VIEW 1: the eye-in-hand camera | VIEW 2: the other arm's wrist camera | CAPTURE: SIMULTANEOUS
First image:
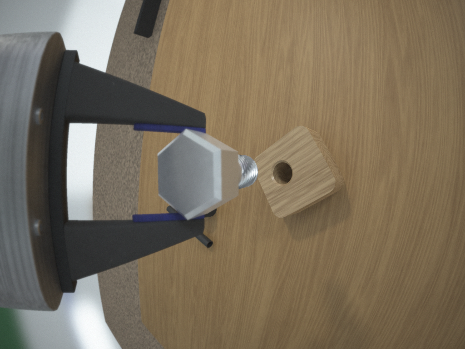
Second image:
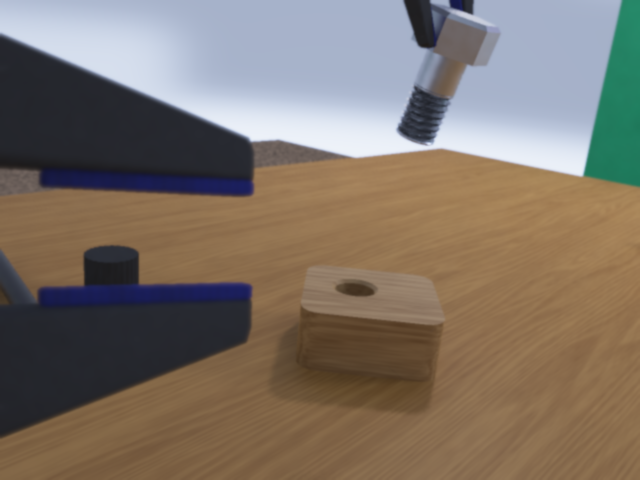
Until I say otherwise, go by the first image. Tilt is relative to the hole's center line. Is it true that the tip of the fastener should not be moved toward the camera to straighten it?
No

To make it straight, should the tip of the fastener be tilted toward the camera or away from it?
The tip should be tilted 16° toward the camera.

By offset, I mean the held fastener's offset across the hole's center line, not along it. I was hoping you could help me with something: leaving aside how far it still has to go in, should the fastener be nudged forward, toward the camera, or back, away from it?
back

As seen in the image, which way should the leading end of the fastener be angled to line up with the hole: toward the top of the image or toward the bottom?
bottom

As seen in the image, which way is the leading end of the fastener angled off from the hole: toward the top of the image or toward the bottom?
top

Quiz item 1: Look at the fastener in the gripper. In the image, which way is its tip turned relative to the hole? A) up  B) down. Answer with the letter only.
A
